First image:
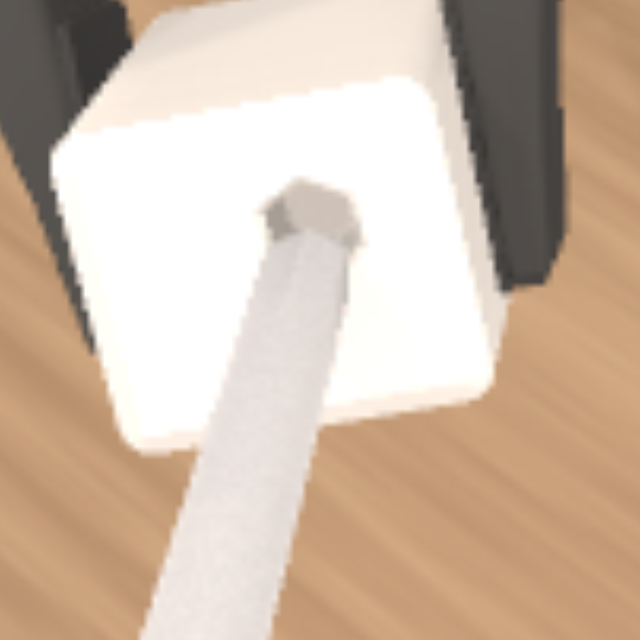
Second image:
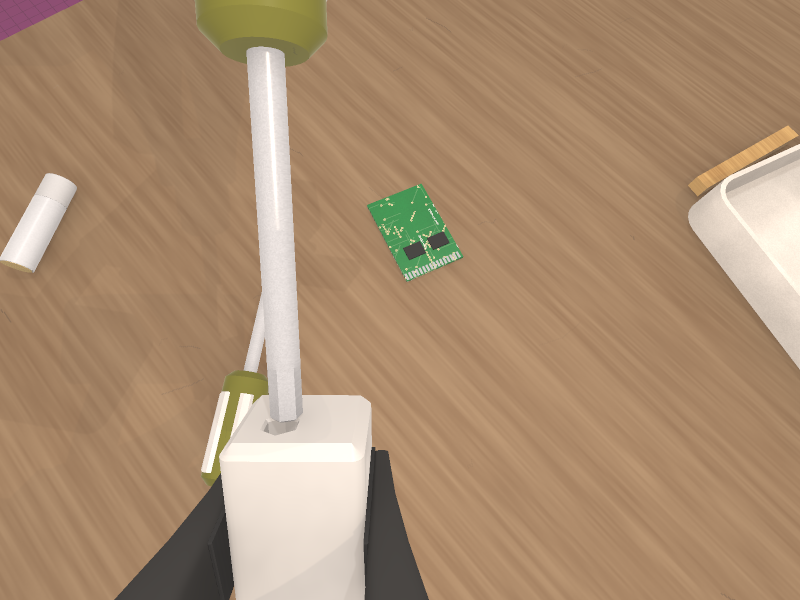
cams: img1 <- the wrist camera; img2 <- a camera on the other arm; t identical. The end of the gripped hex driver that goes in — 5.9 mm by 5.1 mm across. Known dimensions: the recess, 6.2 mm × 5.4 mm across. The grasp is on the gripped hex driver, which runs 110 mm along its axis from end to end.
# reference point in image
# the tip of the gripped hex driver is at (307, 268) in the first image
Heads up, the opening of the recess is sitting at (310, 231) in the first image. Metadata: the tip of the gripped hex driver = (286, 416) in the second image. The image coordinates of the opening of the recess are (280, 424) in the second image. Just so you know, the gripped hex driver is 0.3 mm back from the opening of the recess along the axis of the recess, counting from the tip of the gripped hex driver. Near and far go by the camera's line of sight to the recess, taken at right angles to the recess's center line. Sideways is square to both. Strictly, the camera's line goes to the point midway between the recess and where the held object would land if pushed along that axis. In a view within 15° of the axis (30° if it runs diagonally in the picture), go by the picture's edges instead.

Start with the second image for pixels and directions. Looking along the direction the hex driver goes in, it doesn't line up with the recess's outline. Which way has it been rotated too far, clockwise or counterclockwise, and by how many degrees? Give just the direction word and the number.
clockwise 11
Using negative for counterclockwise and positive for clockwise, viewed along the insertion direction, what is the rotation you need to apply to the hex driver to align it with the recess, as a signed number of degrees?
-11°
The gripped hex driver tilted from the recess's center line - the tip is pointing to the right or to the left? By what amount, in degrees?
Left, 1°
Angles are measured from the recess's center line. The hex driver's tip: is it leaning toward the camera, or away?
toward
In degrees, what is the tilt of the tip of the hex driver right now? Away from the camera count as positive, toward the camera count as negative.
-5°
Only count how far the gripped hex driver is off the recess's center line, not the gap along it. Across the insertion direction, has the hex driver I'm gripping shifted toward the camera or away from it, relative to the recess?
It has shifted away from the camera.
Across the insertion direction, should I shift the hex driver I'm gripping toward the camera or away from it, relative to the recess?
I should shift it toward the camera.
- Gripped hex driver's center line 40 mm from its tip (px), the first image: (215, 602)
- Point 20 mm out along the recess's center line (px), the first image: (259, 348)
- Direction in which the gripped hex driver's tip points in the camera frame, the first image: [0.01, -0.38, 0.93]
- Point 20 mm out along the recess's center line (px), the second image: (272, 318)
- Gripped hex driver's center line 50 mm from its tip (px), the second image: (270, 132)
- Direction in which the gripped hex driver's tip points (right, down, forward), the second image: [0.01, 0.98, 0.18]
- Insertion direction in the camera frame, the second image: [0.00, 0.97, 0.26]
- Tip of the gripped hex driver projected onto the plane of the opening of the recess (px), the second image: (287, 418)
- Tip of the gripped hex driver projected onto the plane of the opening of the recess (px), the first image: (308, 266)
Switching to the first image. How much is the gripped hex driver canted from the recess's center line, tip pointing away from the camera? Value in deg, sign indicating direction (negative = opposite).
-4
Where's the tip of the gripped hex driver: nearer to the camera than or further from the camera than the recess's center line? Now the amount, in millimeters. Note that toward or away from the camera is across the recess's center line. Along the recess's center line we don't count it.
Further, 2 mm
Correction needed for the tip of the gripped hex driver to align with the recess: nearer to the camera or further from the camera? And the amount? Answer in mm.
Nearer, 2 mm
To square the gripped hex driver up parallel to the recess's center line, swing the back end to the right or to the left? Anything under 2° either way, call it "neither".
Left
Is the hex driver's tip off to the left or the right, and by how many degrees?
The left, 3°
